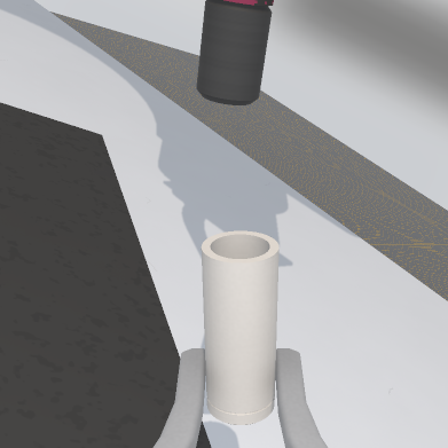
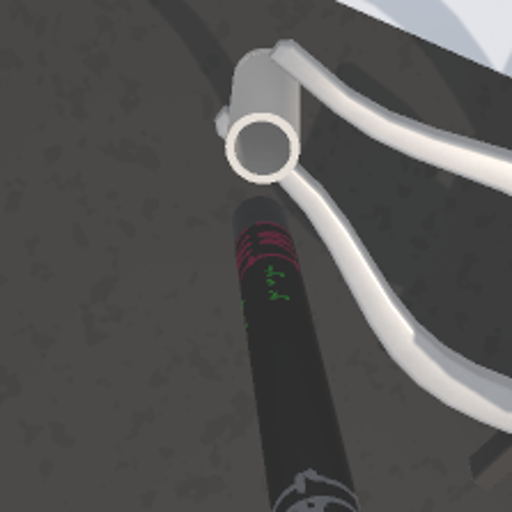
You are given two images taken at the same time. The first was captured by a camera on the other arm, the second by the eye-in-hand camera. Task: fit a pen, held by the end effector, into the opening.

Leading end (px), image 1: (227, 98)
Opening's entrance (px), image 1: (240, 246)
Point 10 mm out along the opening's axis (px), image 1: (240, 195)
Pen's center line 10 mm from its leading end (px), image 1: (235, 33)
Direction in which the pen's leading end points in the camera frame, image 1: [-0.14, 0.85, 0.52]
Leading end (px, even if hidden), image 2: (259, 222)
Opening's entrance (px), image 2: (262, 148)
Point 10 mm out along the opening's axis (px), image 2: (261, 169)
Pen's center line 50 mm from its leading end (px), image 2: (280, 332)
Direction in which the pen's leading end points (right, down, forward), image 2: [-0.13, -0.51, 0.85]
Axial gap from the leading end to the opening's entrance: 27.3 mm
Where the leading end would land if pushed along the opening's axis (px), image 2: (263, 161)
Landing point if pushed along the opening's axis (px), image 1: (229, 250)
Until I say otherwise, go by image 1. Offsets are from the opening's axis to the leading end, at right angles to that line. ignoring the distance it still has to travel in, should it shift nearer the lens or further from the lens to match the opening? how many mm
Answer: further from the lens, 1.8 mm
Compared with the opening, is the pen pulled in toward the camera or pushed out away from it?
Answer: Pulled in
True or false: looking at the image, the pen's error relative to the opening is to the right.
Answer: False
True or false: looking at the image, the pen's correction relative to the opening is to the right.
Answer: True
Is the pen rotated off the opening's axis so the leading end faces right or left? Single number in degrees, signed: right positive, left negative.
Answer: -8
